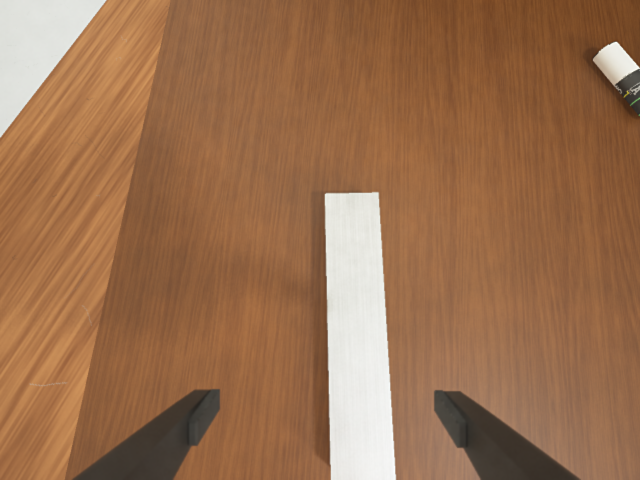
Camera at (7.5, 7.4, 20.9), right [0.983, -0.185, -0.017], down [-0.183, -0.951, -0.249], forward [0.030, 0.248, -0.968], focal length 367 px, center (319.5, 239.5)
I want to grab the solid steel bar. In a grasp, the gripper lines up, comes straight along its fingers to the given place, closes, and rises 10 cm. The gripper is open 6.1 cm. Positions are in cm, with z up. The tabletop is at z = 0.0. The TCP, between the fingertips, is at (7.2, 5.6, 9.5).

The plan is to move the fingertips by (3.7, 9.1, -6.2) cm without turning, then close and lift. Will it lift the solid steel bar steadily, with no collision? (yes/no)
no

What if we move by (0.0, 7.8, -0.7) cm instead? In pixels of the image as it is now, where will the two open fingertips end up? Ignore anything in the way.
(199, 165) and (370, 164)

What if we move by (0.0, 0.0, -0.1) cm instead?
(221, 398) and (432, 399)

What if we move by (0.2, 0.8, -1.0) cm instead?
(231, 364) and (424, 365)

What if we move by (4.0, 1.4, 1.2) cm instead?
(347, 322) and (577, 323)

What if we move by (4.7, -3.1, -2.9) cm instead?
(388, 452) and (566, 454)

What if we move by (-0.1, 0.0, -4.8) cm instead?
(250, 379) and (398, 380)

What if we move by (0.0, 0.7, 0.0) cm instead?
(218, 371) and (427, 372)

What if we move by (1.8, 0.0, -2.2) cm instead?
(290, 377) and (467, 378)
